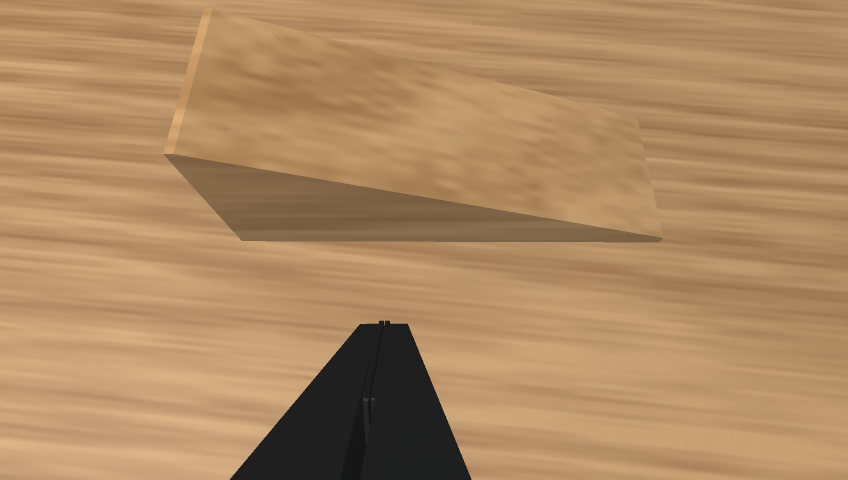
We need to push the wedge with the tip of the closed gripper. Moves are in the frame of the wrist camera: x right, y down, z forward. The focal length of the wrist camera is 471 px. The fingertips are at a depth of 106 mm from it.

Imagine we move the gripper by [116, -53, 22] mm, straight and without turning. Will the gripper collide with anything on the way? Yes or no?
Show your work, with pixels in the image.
Path of the gripper's tip: [386, 354] to [818, 138]
Height above the table: 13 mm to 13 mm
Nothing is in the way.
Answer: No
